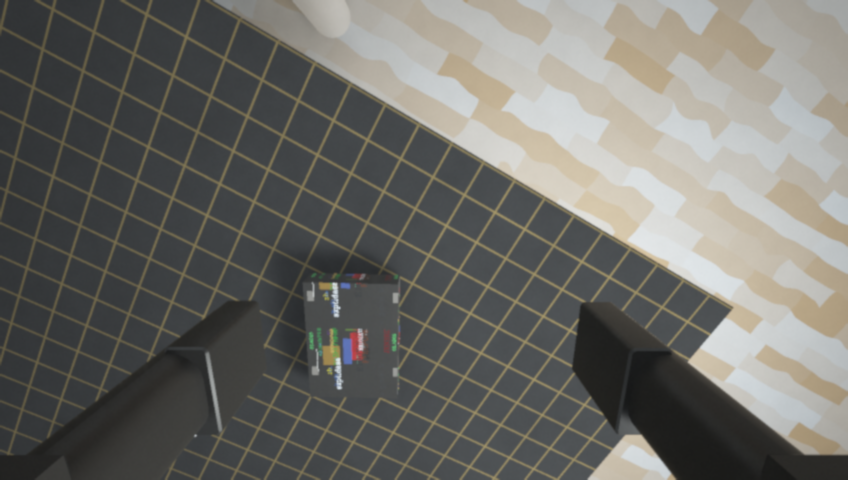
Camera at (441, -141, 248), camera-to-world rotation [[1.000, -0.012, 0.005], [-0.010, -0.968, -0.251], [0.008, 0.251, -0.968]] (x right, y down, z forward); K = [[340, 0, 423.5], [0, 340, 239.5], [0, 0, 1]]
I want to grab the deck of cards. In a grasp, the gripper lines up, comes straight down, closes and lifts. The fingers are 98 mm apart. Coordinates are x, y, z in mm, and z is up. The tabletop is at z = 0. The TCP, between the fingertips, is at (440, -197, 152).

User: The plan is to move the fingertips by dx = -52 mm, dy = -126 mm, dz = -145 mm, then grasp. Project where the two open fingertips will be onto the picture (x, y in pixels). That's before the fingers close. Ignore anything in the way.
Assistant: (298, 381) and (418, 381)

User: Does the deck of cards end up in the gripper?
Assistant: Yes

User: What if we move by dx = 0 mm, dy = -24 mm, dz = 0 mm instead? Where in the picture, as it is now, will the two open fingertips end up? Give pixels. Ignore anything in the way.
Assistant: (273, 401) and (567, 402)

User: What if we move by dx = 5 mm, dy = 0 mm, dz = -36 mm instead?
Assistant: (313, 290) and (548, 291)

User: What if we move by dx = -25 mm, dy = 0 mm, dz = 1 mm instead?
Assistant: (180, 339) and (496, 340)

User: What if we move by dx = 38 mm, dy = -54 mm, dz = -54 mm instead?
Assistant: (400, 375) and (593, 376)
